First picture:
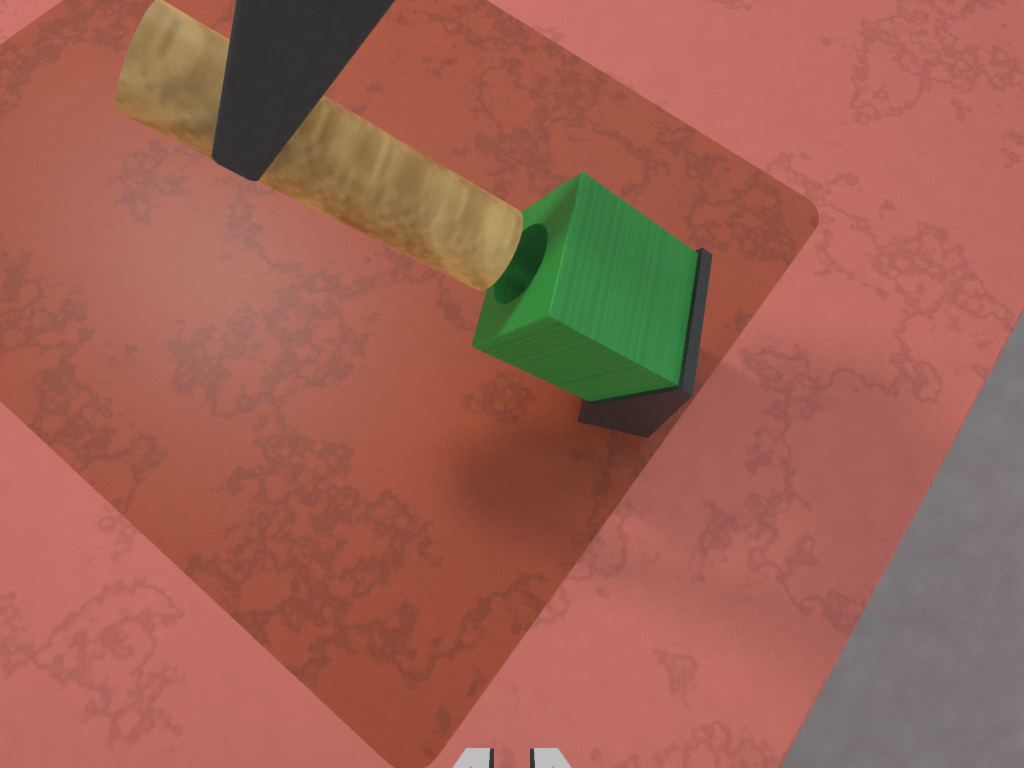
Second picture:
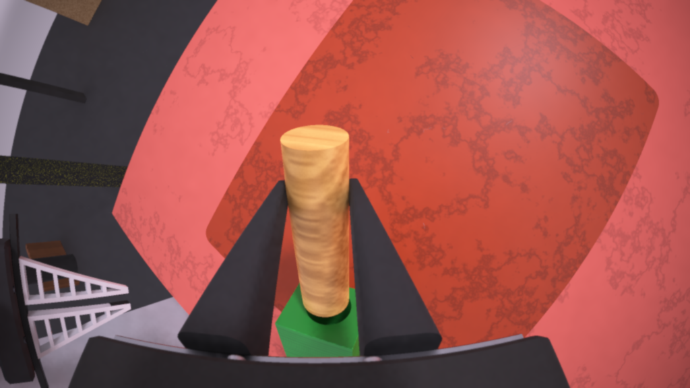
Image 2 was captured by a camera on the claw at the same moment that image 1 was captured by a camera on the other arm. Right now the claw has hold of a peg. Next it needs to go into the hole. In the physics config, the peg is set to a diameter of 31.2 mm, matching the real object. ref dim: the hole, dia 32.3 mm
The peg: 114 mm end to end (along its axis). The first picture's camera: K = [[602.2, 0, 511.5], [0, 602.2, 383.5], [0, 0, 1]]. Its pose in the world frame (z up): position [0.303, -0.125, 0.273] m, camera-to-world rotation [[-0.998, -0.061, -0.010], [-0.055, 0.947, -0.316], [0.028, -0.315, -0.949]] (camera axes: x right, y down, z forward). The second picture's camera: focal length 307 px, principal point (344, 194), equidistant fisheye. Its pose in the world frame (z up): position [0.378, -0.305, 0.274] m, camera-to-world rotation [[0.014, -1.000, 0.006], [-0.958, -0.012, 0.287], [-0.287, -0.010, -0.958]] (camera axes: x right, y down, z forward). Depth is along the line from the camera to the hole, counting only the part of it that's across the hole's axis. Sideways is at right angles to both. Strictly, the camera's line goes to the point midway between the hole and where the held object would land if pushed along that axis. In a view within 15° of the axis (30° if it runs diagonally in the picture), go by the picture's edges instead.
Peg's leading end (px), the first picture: (497, 250)
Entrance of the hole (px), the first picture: (519, 263)
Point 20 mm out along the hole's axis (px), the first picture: (473, 237)
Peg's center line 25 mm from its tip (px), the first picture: (435, 216)
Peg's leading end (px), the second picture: (325, 298)
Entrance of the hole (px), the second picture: (328, 305)
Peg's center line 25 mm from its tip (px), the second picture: (323, 273)
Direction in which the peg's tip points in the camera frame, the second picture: [0.01, 0.84, 0.54]
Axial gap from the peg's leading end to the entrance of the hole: 10.9 mm
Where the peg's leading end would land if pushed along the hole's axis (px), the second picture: (326, 307)
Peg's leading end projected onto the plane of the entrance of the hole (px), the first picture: (521, 264)

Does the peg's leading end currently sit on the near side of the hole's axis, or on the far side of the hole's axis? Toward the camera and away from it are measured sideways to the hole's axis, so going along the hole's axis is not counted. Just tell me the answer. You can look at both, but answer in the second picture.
Near side

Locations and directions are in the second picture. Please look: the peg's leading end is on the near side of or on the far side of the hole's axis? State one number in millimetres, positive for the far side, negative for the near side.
-1.1

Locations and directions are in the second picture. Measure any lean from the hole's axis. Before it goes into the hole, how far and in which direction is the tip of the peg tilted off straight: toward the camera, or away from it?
2° toward the camera

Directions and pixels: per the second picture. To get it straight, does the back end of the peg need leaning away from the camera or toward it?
Toward the camera
